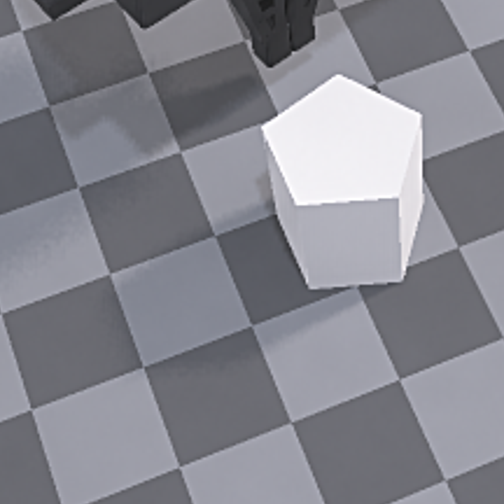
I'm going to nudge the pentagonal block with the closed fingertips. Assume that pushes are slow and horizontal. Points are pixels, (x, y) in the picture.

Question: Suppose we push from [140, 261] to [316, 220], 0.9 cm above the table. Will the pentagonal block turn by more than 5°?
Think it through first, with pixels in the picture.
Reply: In the picture, it goes mostly right.
The center of mass is at [347, 188]. Projected to the push's height, it's at [350, 212].
The push's line passes through the center of mass.
Pushing right, through the center of mass, slides it with almost no turn.
Answer: No.
